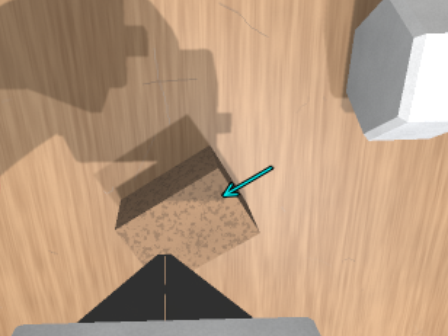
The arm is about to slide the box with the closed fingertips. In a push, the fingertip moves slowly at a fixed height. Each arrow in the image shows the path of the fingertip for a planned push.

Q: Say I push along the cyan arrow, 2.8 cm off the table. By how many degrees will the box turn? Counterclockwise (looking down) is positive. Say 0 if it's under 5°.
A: 0
